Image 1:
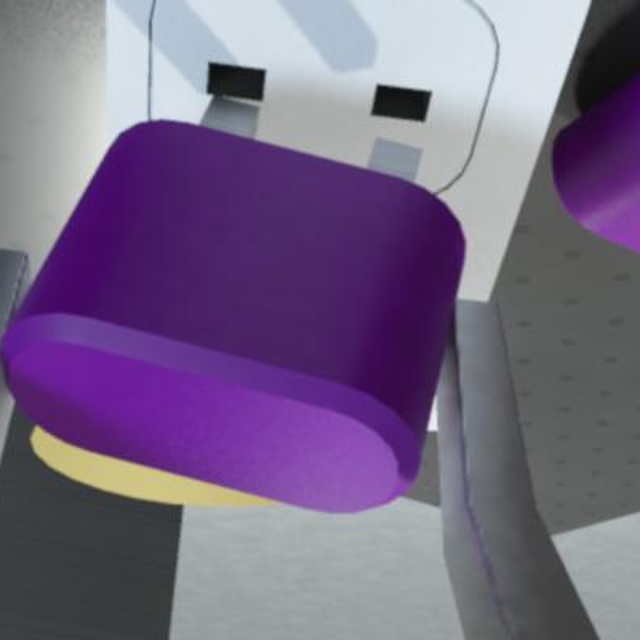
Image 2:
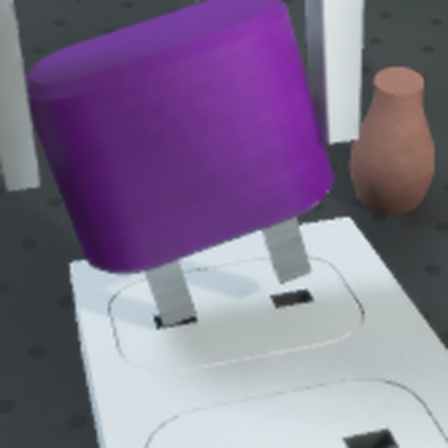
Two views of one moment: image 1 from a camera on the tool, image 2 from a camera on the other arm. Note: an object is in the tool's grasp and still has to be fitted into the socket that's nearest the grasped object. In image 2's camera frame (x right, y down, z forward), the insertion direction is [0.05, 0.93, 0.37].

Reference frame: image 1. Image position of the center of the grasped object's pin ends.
[317, 131]
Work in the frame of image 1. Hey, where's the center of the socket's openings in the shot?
[319, 92]
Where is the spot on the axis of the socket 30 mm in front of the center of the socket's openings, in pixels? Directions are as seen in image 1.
[312, 252]
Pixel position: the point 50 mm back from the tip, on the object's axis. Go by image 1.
[207, 418]
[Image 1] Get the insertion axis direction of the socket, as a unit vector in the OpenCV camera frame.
[0.00, -0.77, 0.63]
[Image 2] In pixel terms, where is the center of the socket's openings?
[234, 308]
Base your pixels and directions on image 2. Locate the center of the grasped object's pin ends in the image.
[237, 296]
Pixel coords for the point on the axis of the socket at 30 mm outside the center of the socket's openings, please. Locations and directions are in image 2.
[221, 159]
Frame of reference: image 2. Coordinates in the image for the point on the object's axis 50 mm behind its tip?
[155, 46]
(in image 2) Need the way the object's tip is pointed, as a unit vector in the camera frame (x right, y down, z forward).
[0.25, 0.88, 0.41]
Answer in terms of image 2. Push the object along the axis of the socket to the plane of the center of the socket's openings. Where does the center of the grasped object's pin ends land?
[238, 316]
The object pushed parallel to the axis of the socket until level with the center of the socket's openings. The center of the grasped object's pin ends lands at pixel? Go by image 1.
[317, 111]
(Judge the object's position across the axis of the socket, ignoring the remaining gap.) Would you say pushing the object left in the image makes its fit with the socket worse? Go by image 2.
No
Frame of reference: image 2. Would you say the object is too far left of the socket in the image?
No
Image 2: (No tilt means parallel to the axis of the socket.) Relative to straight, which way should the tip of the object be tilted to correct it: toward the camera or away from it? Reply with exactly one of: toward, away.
toward
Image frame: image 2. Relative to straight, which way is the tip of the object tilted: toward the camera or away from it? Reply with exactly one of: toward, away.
away
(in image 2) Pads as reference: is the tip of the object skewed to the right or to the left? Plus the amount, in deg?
right, 12°
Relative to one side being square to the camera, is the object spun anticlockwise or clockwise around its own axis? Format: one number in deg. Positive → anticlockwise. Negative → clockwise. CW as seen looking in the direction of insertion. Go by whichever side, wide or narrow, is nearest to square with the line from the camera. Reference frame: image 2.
3
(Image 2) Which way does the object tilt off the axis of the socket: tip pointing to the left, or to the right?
right
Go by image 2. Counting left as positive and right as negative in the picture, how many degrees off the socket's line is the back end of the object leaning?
12°
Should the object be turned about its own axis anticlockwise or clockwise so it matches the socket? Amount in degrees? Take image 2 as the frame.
0°
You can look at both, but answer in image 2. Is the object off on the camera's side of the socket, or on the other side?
the camera's side
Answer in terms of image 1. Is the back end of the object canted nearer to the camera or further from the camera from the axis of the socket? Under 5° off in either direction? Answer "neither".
neither
